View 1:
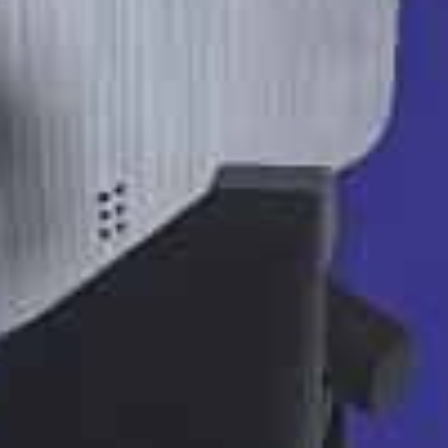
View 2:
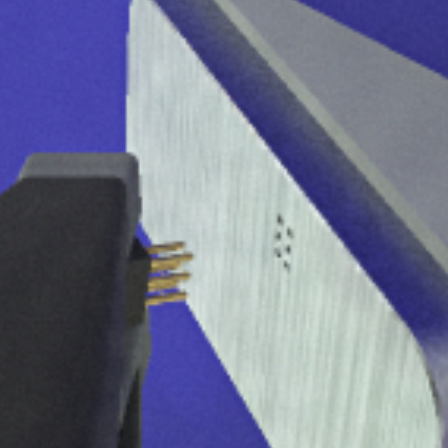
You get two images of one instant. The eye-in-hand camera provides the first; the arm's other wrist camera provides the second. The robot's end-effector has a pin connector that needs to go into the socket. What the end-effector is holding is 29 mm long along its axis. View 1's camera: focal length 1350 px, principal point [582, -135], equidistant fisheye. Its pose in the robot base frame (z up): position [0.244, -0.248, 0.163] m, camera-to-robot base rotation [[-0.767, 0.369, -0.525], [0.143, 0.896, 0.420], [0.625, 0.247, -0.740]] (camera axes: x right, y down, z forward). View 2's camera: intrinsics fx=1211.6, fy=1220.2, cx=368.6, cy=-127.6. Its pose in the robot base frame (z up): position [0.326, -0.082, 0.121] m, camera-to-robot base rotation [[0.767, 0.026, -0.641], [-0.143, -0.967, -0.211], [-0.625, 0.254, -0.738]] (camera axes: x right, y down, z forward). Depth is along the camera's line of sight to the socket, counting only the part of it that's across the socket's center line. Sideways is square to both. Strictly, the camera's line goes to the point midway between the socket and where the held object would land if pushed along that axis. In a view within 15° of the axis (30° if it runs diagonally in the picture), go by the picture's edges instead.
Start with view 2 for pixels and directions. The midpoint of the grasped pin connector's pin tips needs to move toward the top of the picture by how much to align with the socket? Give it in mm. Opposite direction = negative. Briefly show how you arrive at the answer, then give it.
Tip at [184, 269], socket at [283, 243]
Gap along the axis ≈ 12.5 mm
Pushed straight in, it lands at [277, 241]
Its miss has a component of 4.0 px toward the top of the picture
Scale that way ≈ 8.37 px/mm
Offset = 4.0 / 8.37 = 0.5 mm
=> -0.5

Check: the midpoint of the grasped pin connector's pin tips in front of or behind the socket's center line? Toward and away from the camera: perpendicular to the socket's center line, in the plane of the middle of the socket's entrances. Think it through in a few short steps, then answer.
View 2: tip at [184, 269], socket at [283, 243]
View 1: tip at [194, 240], socket at [112, 211]
Let g be the gap along the axis, d the offset away from view 2's camera, and s the offset downward in view 2
s ≈ -0.5 mm
In view 2 it looks 12.2 mm out along the axis: 0.92 g + 0.38 d = 12.2
In view 1 it looks -1.7 mm across the axis (down is positive): -1.0 d - 0.07 s = -1.7
Solving: g = 12.5 mm, d = 1.7 mm
=> Behind

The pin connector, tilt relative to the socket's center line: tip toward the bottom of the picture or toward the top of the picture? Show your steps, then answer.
Tip at [184, 269]
10 mm back along its center line: [104, 282]
If it were straight, that would be at [103, 294]
The difference has a component of 11.1 px toward the top of the picture
At about 9.02 px/mm, that's 11.1 / 9.02 = 1.2 mm
Its tail end leans asin(1.2 / 10) = 7° that way, so its tip points toward the bottom of the picture
=> Down

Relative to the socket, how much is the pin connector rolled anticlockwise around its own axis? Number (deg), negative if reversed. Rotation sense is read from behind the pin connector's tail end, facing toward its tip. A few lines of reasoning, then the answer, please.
Across its tip, its midline runs from [180, 291] to [187, 248]
Matched to the socket, that would run from [179, 289] to [189, 249]
So it's rolled about 7° anticlockwise
=> 7

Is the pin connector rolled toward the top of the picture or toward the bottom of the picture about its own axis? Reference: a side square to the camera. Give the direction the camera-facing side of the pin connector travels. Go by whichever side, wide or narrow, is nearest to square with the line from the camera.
Down
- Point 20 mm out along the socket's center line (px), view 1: [233, 277]
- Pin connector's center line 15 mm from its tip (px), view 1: [292, 308]
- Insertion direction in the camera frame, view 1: [-0.86, -0.21, 0.47]
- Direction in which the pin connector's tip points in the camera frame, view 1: [-0.83, -0.36, 0.42]
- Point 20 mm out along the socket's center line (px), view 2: [128, 291]
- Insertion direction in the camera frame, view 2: [0.86, -0.12, 0.50]
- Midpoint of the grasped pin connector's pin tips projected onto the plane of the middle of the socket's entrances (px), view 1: [122, 201]
